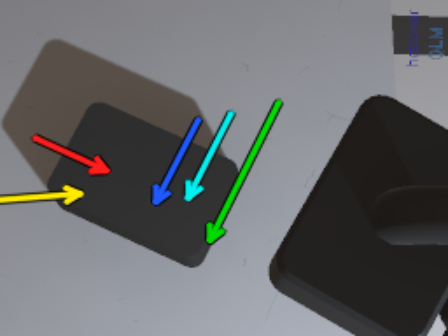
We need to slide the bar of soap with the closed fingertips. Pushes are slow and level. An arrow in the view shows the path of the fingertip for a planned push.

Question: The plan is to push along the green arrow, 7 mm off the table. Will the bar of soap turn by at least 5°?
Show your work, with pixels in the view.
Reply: The push goes from (278, 102) to (209, 240).
In the view, it goes mostly down.
The center of mass is at (145, 185).
The push's line passes right of the center of mass.
Pushing down, right of the center of mass, turns it clockwise.
Answer: Yes
